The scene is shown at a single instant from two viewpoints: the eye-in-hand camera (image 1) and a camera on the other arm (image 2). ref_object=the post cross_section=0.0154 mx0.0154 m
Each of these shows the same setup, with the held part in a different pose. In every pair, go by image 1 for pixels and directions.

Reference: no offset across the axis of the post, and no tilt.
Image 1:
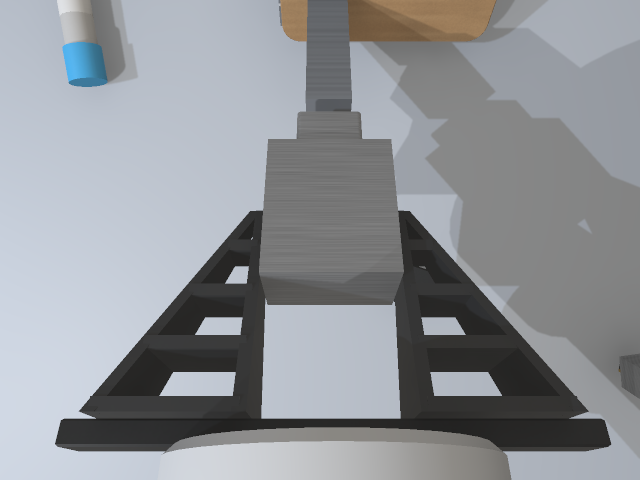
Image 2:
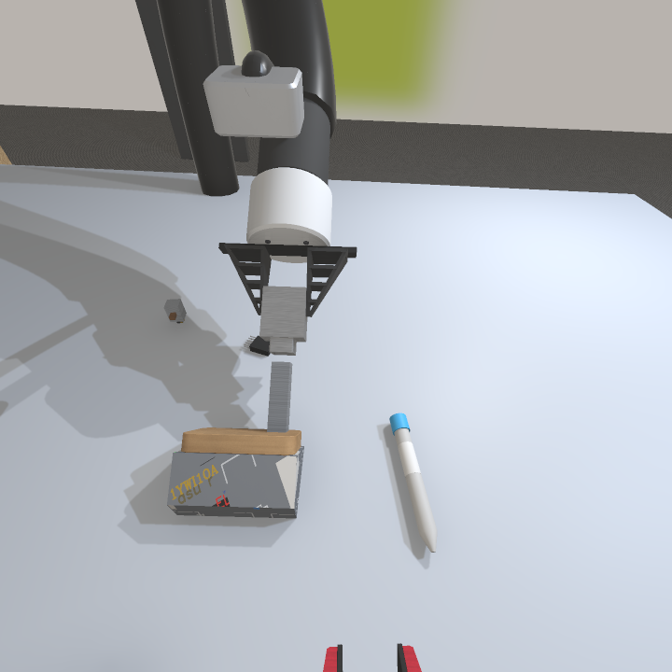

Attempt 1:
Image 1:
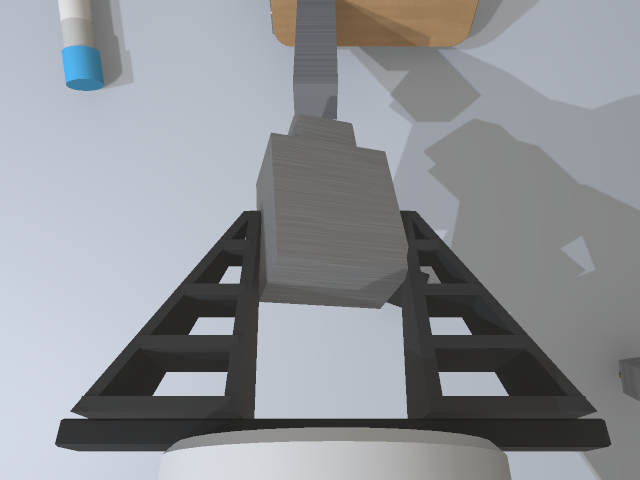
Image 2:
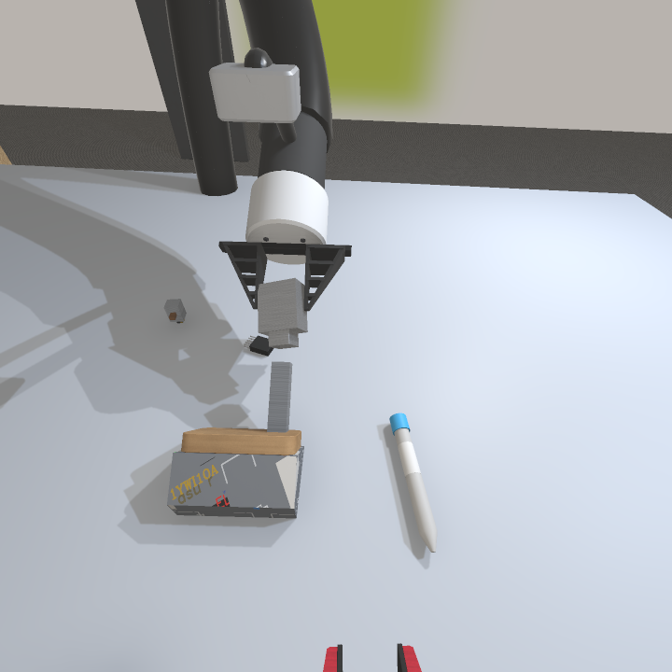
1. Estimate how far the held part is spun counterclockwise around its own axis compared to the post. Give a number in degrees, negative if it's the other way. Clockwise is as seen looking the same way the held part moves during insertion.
-17

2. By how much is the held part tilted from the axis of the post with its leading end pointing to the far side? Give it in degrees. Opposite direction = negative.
0

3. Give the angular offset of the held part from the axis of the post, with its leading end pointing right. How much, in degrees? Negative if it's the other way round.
-5
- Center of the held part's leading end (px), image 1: (315, 140)
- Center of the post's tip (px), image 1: (315, 102)

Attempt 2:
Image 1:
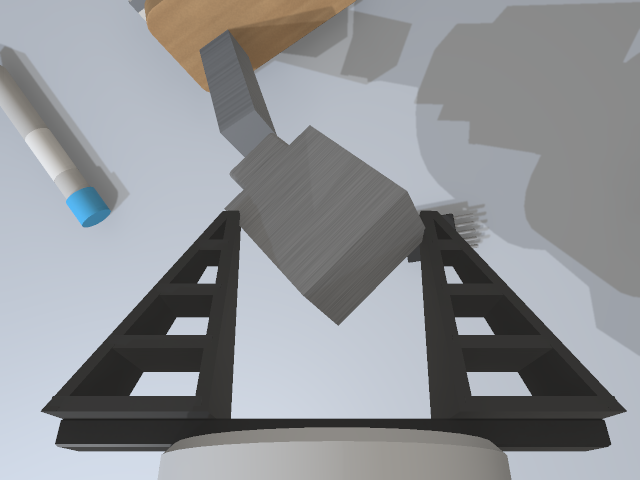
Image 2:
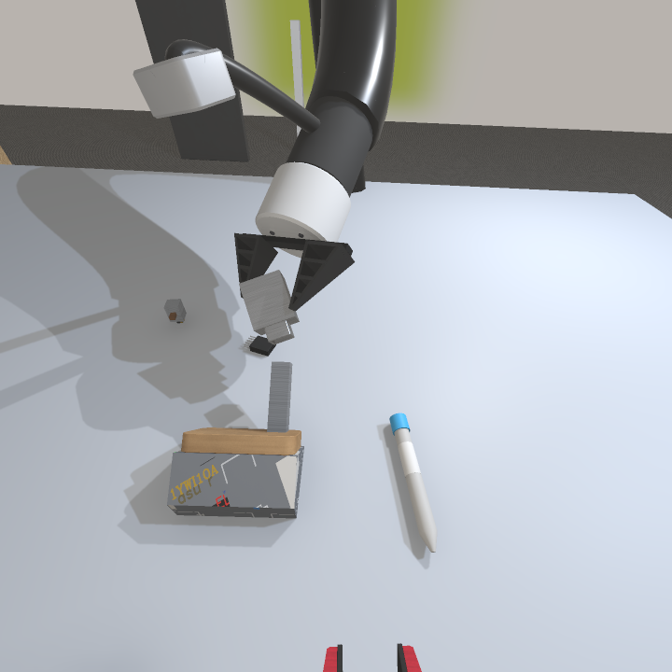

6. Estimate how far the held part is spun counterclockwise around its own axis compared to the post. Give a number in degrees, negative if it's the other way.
-3

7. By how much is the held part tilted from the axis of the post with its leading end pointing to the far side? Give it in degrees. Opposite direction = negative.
8

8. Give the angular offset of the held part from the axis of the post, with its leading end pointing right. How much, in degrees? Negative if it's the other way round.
-20
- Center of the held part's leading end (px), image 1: (265, 170)
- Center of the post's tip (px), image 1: (249, 134)

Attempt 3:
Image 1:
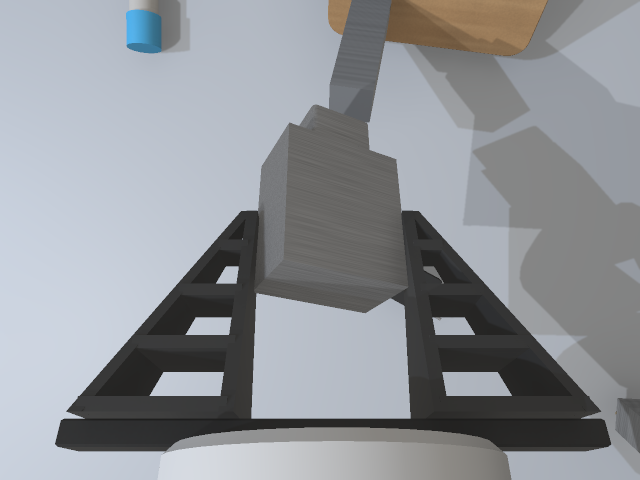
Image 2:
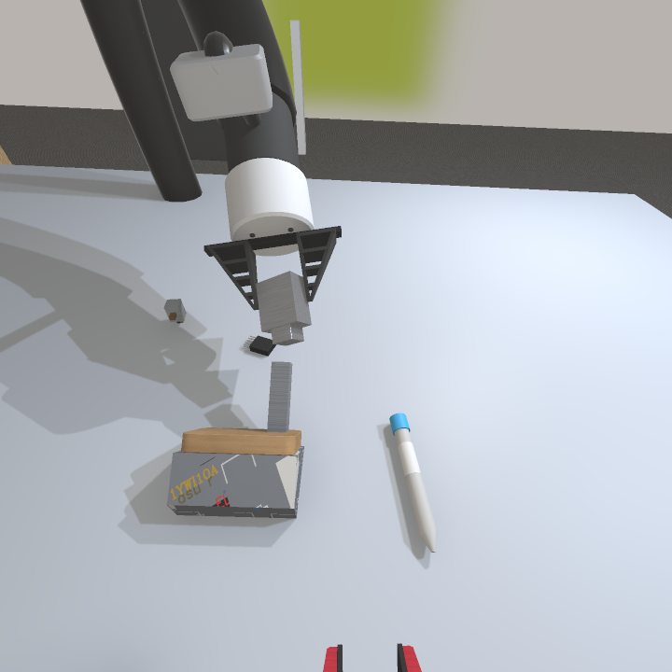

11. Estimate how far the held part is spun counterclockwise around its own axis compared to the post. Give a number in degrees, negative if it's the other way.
-27

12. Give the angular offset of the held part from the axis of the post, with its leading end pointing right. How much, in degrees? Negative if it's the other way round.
-11
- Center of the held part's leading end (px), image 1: (327, 132)
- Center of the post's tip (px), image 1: (350, 104)

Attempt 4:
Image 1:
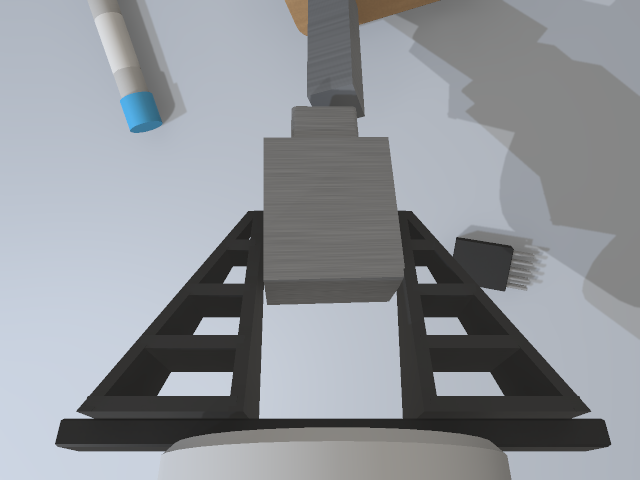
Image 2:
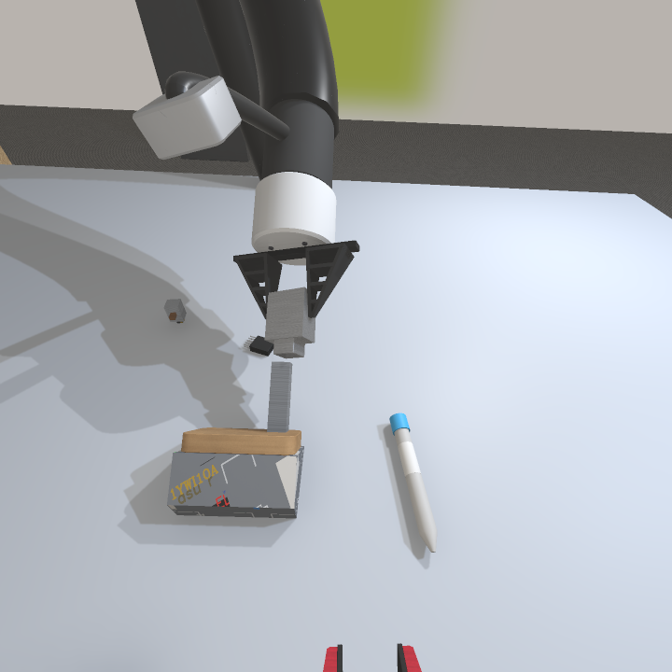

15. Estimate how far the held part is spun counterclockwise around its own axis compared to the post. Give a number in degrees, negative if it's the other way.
-23

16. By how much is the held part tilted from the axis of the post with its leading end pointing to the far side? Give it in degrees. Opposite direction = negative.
-5

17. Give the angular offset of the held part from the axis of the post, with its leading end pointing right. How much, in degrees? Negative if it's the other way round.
-2
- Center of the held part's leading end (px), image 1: (322, 126)
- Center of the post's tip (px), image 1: (336, 106)

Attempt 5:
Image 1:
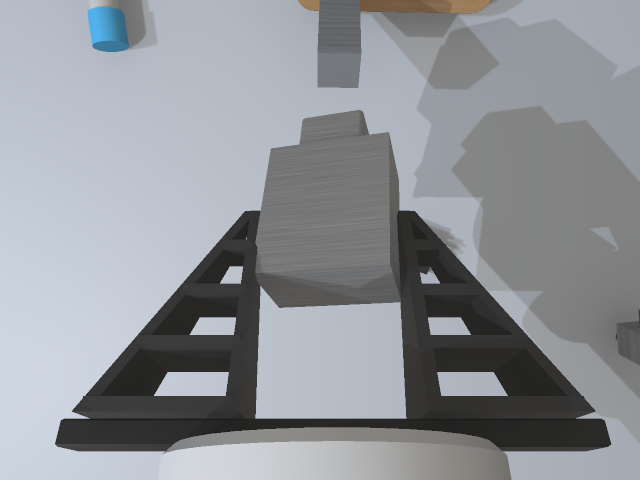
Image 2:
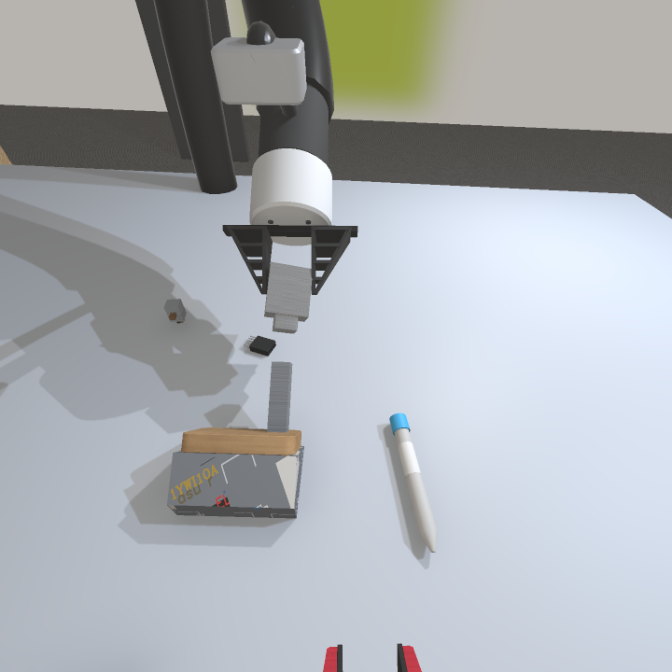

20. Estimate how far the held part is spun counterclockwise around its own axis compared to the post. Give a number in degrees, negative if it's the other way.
15

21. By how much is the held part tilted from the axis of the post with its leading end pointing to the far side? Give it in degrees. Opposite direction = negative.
1

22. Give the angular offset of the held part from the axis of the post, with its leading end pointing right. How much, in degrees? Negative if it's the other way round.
2
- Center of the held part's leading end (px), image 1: (338, 135)
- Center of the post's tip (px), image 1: (338, 71)
